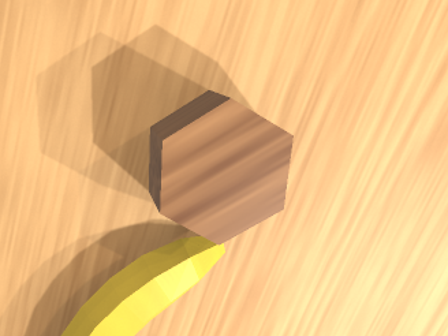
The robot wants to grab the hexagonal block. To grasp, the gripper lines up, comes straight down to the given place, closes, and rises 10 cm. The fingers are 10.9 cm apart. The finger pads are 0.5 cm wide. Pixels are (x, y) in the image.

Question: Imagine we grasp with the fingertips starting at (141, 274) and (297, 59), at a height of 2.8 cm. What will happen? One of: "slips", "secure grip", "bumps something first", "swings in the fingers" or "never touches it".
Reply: secure grip
